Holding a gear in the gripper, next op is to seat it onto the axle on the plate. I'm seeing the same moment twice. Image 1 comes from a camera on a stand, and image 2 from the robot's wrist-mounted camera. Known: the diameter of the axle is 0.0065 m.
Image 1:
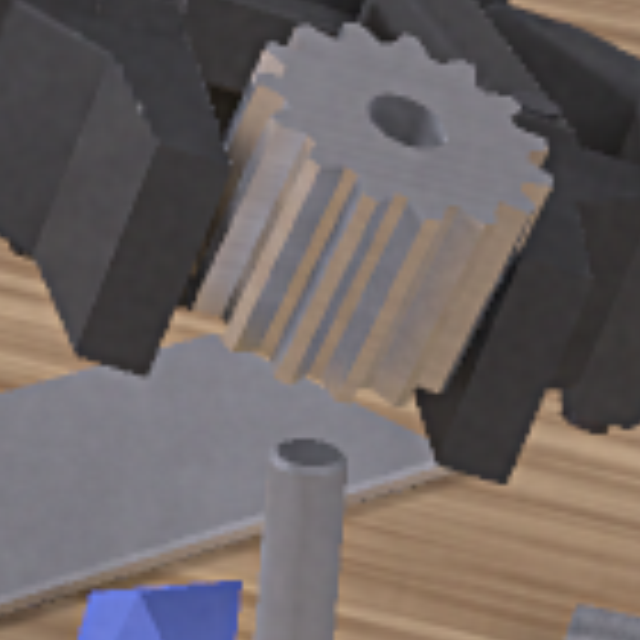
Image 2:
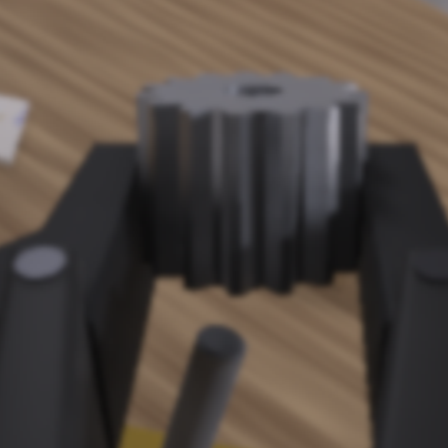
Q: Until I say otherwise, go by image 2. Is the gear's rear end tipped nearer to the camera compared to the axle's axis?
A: No

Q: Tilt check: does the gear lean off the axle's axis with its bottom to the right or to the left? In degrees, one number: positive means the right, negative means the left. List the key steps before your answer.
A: Bottom at (251, 255)
10 mm back along its center line: (251, 169)
If it were straight, that would be at (276, 182)
The difference has a component of 27.7 px to the left
At about 9.15 px/mm, that's 27.7 / 9.15 = 3.0 mm
Its rear end leans asin(3.0 / 10) = 17° that way, so its bottom points to the right
So: 17
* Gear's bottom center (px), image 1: (319, 302)
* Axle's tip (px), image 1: (308, 452)
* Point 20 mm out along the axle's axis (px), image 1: (326, 222)
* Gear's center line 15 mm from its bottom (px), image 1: (388, 158)
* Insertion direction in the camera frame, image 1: [-0.08, 0.95, 0.30]
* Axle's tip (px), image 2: (222, 339)
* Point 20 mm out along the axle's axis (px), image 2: (267, 206)
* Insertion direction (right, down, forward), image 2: [-0.29, 0.84, 0.46]
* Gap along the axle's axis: 13.1 mm
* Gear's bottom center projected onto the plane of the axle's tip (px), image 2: (223, 339)
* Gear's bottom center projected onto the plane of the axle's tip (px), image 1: (307, 452)

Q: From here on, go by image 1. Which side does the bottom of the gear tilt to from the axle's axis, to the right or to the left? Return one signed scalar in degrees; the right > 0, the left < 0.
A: -18

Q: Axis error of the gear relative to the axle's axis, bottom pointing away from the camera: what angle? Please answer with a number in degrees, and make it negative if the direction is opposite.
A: 13
